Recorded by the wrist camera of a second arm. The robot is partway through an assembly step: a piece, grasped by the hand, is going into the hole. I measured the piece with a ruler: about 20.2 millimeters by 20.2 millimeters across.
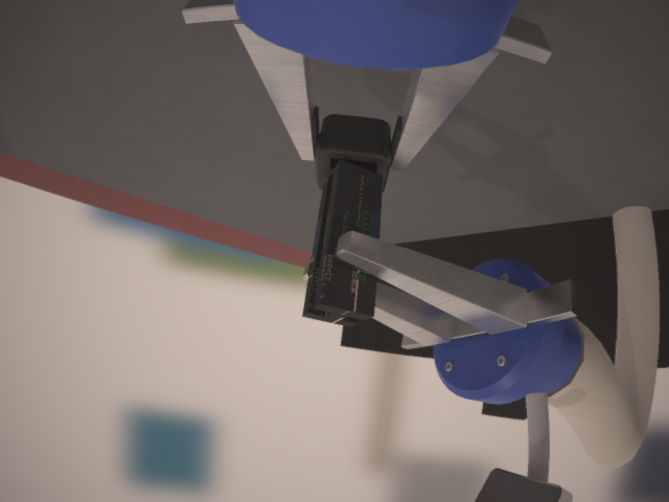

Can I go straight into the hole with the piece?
Not yet. Twist the piece 21 degrees counterclockwise, as seen from its back end. Then push it straight in.

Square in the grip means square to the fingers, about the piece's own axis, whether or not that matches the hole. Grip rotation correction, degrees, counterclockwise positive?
-5°

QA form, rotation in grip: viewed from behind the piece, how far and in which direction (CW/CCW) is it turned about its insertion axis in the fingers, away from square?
5° CCW

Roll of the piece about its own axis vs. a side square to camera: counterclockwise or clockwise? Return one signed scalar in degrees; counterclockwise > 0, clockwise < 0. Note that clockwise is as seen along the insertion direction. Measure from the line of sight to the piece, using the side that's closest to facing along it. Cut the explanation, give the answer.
-21
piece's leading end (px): x=352, y=180
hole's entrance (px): x=352, y=175
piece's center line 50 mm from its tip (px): x=340, y=283
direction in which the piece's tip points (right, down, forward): [0.11, -0.89, 0.45]
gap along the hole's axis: 3 mm
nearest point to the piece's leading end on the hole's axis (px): x=352, y=180
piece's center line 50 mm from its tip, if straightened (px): x=340, y=283
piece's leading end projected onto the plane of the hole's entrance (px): x=352, y=175
